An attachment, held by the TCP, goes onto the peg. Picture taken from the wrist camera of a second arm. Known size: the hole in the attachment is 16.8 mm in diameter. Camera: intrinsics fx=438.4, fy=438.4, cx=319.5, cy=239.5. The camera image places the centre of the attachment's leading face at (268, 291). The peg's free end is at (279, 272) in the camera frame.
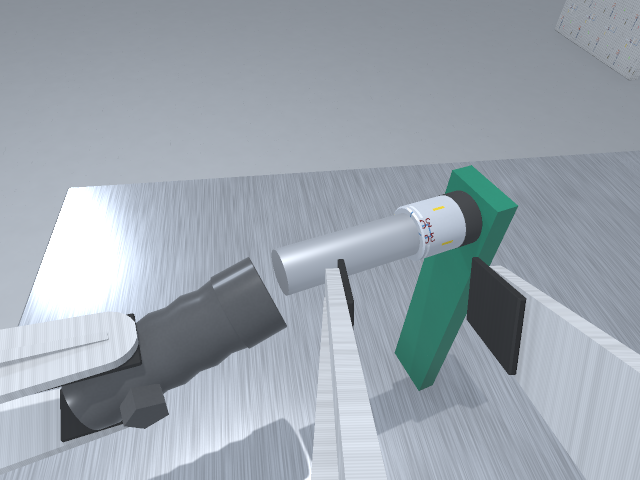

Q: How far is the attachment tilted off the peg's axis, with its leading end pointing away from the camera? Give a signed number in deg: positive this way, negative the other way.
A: -10

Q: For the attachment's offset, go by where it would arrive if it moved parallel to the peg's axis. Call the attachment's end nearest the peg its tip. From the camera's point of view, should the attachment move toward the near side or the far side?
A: Toward the near side.

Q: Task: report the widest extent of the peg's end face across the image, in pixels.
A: 48

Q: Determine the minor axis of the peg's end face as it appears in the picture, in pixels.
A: 11

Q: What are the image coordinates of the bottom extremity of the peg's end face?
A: (286, 295)

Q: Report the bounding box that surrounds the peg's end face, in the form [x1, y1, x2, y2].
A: [271, 249, 288, 295]

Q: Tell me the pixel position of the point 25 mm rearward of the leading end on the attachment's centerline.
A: (204, 327)

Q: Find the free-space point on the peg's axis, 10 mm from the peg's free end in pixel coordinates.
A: (251, 281)

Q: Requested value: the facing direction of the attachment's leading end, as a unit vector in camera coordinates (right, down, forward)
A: [0.86, -0.48, 0.16]

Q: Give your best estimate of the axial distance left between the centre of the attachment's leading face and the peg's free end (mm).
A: 4

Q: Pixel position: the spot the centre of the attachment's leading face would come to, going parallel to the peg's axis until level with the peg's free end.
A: (279, 287)

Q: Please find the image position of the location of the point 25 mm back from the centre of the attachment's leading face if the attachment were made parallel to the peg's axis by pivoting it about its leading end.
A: (197, 313)
